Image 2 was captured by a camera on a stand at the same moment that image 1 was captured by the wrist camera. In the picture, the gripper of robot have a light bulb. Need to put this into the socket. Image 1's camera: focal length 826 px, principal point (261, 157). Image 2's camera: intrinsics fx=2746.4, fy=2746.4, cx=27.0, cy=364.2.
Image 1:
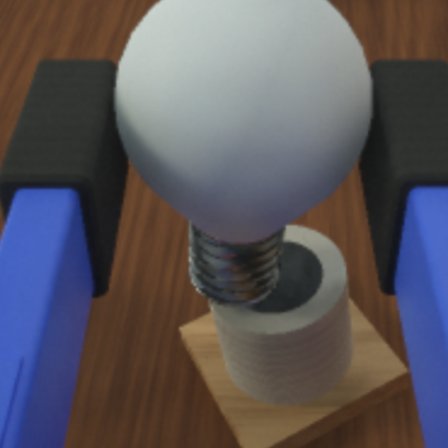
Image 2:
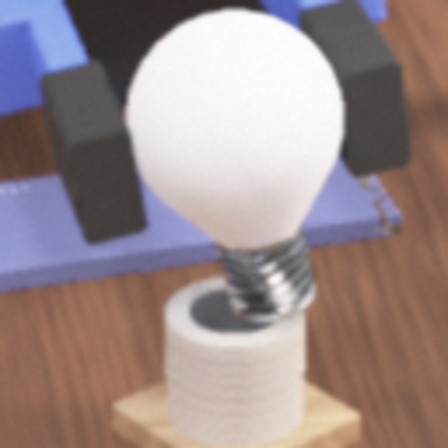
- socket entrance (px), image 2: (234, 311)
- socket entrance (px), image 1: (275, 275)
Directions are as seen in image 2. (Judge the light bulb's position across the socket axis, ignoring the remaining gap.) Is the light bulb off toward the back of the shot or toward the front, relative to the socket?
Toward the back
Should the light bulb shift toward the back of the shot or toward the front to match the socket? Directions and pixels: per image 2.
Toward the front
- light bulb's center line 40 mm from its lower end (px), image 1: (246, 49)
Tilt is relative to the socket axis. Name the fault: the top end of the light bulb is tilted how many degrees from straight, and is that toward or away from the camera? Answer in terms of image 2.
2.9 degrees toward the camera
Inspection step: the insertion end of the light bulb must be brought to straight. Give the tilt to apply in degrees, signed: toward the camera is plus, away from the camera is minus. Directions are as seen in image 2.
2.9°
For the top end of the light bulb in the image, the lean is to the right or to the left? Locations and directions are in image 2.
left
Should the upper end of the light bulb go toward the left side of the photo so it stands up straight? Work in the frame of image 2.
No
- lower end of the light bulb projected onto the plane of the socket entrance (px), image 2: (272, 306)
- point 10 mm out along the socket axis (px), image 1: (267, 229)
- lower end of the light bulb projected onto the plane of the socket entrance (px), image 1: (235, 279)
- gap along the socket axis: 1 mm
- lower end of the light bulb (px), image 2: (272, 299)
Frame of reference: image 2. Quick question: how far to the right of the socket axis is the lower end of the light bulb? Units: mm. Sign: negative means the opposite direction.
+6
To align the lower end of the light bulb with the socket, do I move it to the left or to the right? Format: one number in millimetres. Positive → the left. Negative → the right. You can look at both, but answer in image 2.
+6
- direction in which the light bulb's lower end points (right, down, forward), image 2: [0.23, 0.81, 0.54]
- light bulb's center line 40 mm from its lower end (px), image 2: (224, 76)
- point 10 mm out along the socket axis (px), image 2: (234, 255)
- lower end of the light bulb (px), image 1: (234, 273)
